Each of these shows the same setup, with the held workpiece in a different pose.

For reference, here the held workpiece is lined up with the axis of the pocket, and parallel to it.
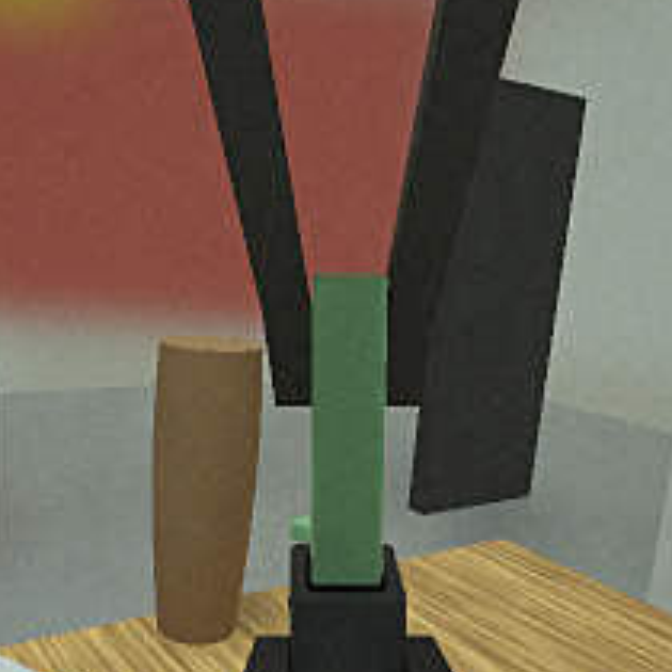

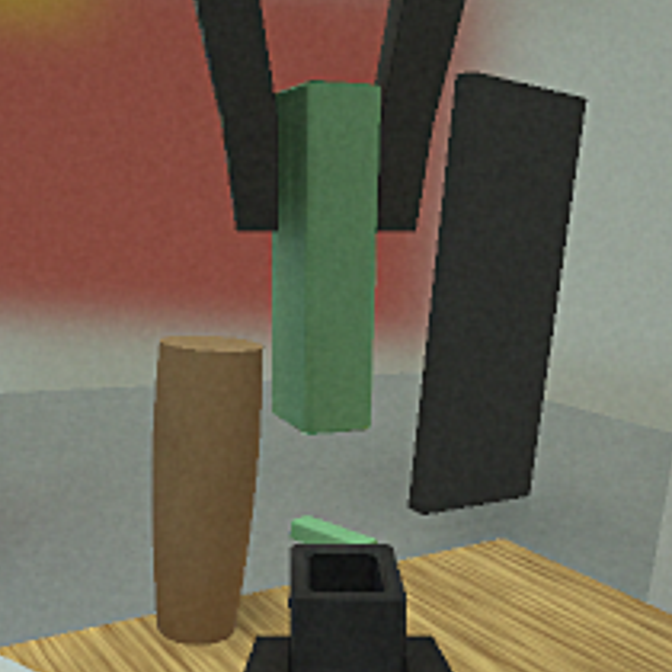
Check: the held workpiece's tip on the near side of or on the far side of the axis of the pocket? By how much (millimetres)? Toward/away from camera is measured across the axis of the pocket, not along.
Near side, 4.5 mm
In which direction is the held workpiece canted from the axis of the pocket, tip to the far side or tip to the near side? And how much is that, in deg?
0 degrees
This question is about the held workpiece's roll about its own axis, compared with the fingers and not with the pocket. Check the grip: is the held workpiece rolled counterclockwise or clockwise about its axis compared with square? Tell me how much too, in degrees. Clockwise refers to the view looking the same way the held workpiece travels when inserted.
Counterclockwise, 16 degrees
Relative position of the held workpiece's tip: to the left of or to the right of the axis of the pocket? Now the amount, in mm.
Left, 4.4 mm
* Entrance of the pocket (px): (344, 569)
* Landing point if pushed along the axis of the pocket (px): (319, 579)

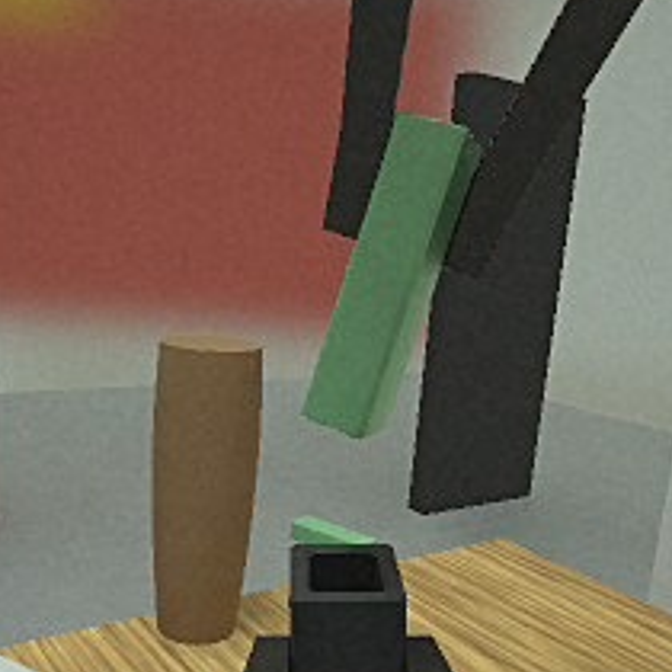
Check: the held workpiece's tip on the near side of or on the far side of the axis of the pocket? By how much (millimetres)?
Far side, 3.6 mm
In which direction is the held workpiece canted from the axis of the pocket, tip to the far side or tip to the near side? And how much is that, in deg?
Near side, 2 degrees
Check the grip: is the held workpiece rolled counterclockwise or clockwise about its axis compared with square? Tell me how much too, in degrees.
Clockwise, 15 degrees
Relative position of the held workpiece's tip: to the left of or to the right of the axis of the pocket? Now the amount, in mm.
Left, 0.4 mm
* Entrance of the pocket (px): (344, 569)
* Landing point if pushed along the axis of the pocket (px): (342, 560)

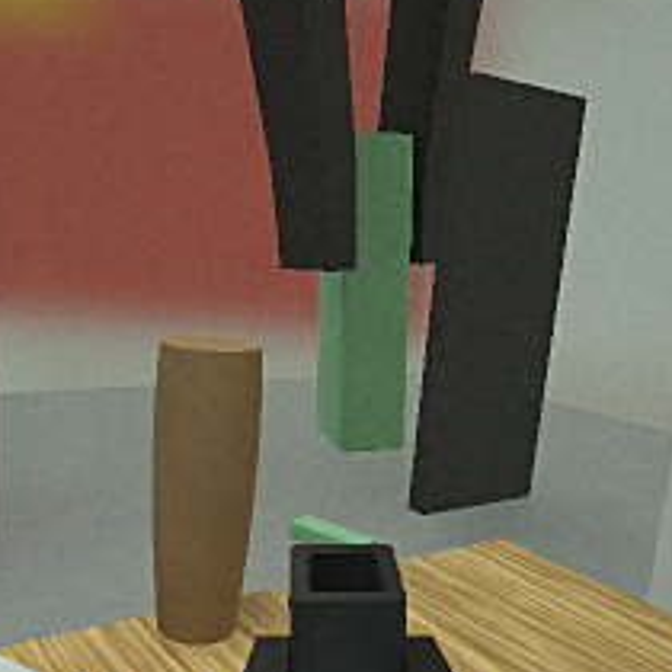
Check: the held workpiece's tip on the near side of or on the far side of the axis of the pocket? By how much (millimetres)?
Far side, 6.1 mm
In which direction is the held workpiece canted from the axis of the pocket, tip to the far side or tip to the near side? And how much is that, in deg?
0 degrees
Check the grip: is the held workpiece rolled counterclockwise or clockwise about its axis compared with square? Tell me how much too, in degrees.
Clockwise, 31 degrees
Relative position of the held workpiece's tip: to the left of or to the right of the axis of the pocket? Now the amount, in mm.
Right, 2.2 mm
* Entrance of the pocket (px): (344, 569)
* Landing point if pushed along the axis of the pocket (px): (357, 555)

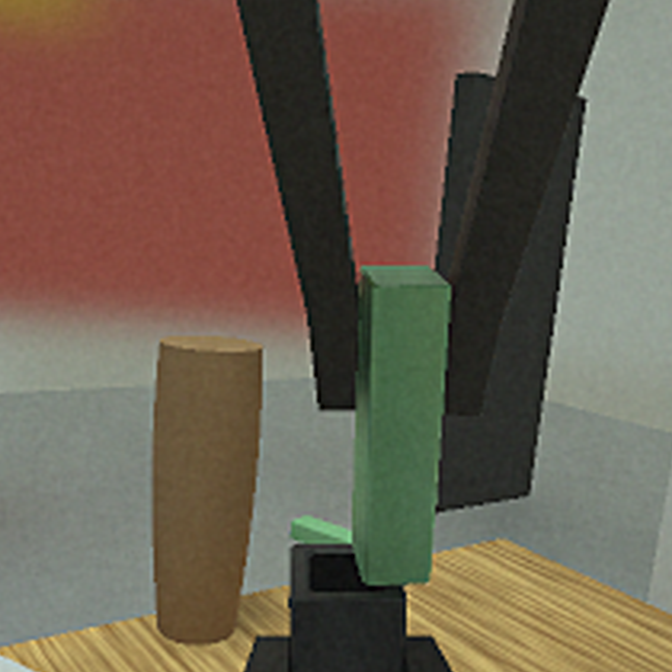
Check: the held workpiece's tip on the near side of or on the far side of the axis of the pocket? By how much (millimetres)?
Far side, 1.3 mm
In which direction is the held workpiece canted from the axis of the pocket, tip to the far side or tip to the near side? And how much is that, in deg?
Far side, 8 degrees
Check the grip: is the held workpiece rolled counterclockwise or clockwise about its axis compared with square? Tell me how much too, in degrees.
Counterclockwise, 9 degrees
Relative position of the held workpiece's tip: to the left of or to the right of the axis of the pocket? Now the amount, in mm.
Right, 7.8 mm
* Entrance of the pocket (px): (344, 569)
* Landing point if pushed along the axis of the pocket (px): (389, 567)

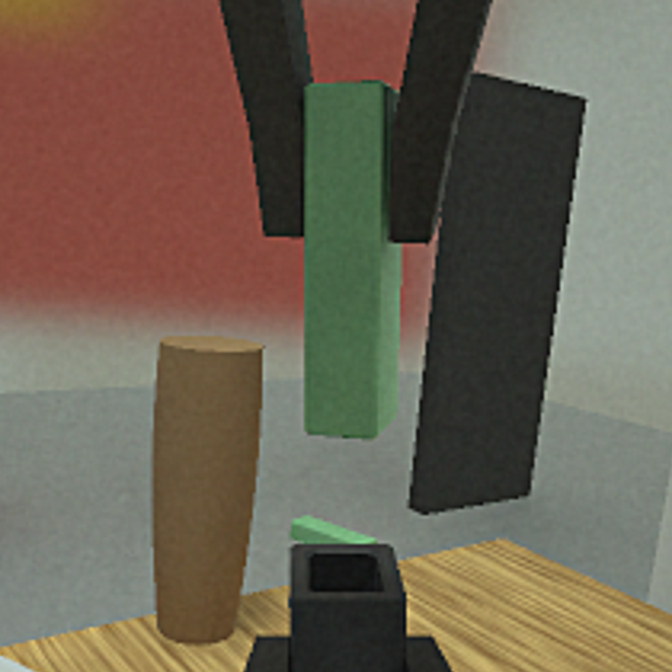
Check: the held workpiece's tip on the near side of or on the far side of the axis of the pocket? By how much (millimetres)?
Near side, 6.3 mm
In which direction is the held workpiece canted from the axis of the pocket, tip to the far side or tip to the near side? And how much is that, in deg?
0 degrees
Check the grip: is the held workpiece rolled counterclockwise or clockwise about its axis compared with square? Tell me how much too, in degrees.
Clockwise, 5 degrees
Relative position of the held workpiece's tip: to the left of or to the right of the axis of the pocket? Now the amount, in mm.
Right, 1.0 mm
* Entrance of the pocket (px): (344, 569)
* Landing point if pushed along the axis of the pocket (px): (350, 584)

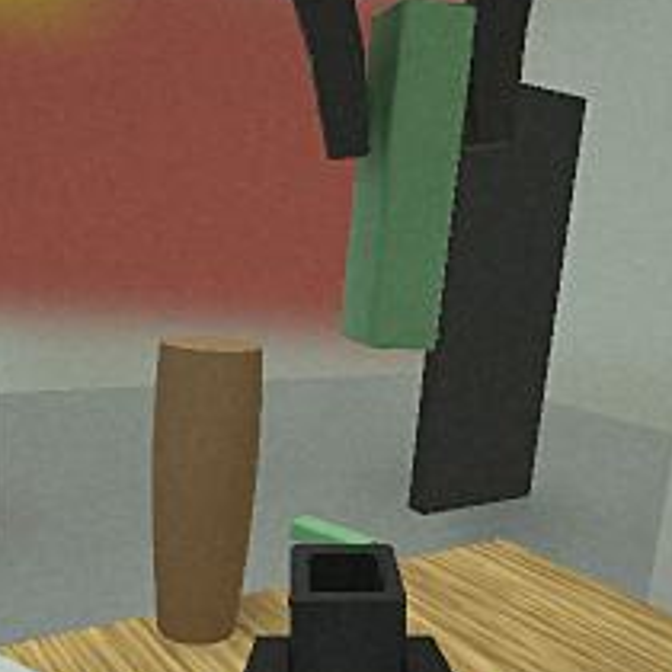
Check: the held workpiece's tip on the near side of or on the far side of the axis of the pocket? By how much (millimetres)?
Far side, 1.6 mm
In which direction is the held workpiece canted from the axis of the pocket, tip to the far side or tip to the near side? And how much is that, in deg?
Near side, 1 degree
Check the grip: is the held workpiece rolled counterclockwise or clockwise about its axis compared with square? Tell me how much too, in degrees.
Counterclockwise, 15 degrees
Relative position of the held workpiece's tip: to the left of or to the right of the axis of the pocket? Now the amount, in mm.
Right, 6.2 mm
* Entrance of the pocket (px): (344, 569)
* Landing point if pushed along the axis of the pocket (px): (380, 566)

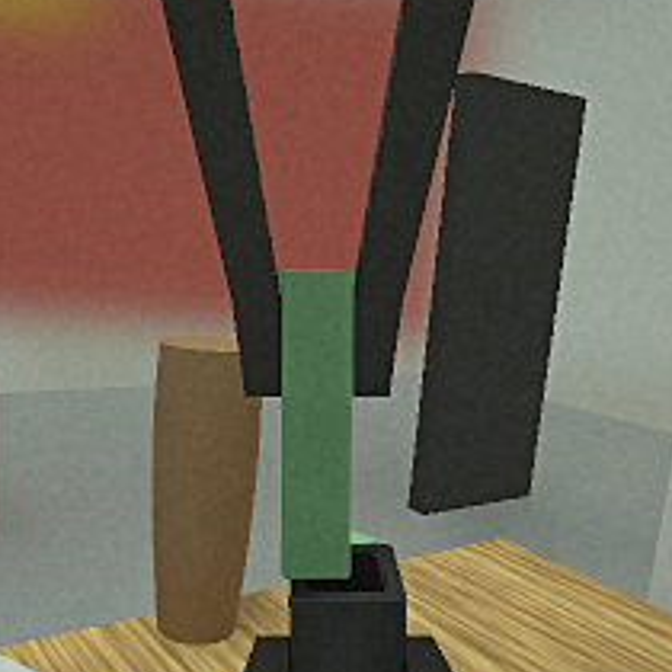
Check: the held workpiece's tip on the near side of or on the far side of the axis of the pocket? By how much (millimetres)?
Near side, 0.7 mm
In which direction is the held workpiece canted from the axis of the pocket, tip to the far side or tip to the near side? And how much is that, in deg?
Near side, 6 degrees
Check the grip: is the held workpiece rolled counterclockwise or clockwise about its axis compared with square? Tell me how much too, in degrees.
0 degrees
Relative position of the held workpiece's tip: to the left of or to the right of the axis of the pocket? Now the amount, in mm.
Left, 5.2 mm
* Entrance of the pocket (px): (344, 569)
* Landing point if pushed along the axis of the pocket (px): (314, 570)
